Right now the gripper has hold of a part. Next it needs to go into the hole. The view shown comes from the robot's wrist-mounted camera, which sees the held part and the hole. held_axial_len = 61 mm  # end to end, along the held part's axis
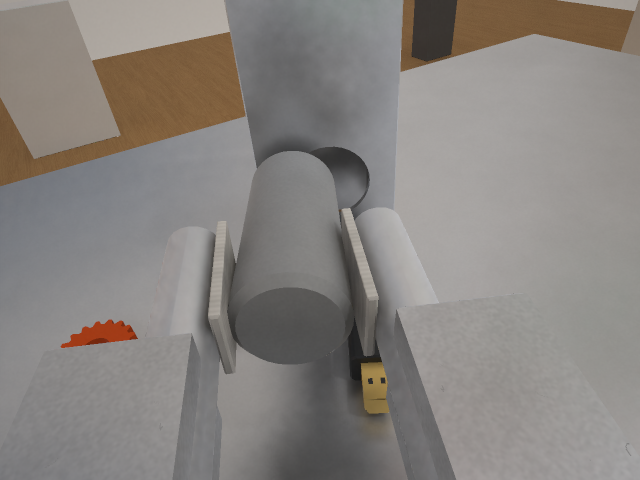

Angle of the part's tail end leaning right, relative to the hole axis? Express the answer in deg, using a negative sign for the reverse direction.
-2
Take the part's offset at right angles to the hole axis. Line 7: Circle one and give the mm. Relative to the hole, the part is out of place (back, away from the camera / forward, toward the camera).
Forward, toward the camera, 3 mm
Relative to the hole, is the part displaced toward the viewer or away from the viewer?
Toward the viewer
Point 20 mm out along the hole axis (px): (336, 219)
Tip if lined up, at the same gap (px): (330, 190)
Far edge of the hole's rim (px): (332, 216)
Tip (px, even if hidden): (293, 186)
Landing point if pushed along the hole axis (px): (293, 180)
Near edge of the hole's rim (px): (325, 147)
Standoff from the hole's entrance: 4 mm
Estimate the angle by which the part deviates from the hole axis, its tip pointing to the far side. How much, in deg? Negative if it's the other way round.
4
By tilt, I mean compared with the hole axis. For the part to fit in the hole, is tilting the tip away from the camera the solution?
No
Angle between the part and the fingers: 6°
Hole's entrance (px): (329, 183)
